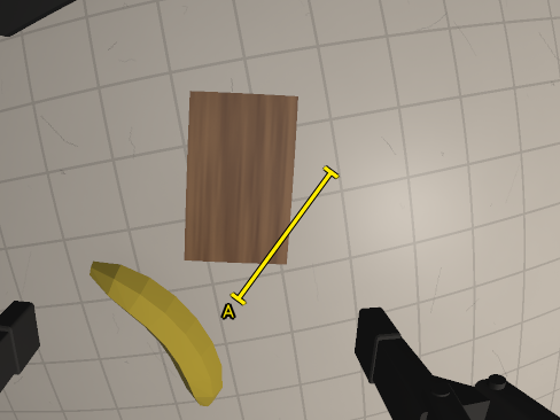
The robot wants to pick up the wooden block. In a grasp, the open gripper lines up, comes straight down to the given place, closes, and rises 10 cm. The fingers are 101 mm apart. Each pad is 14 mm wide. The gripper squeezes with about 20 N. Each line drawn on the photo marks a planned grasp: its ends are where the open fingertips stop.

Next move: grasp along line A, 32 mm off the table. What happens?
It slips out as the fingers close.
